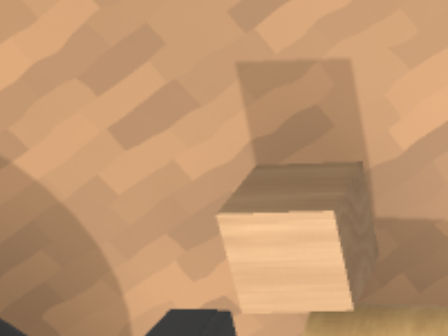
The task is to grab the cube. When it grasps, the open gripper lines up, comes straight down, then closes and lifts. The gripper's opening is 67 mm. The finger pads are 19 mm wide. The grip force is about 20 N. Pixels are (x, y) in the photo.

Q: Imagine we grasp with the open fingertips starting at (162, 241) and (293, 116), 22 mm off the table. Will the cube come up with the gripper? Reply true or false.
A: false
